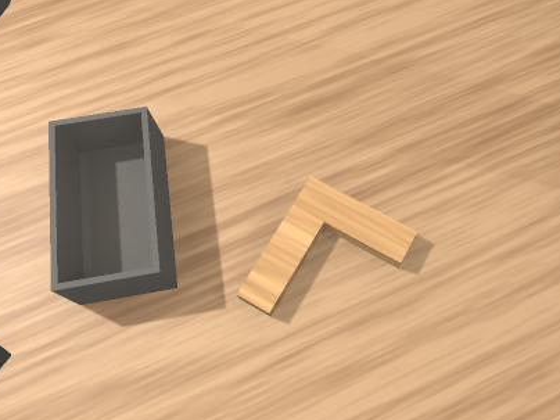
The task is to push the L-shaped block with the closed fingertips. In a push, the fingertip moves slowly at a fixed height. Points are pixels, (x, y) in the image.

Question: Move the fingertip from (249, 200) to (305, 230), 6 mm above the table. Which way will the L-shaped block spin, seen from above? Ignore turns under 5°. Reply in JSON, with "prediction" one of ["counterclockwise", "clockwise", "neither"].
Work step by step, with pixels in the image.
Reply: In the image, it goes mostly right.
The center of mass is at (321, 239).
The push's line passes through the center of mass.
Pushing right, through the center of mass, slides it with almost no turn.
Answer: {"prediction": "neither"}
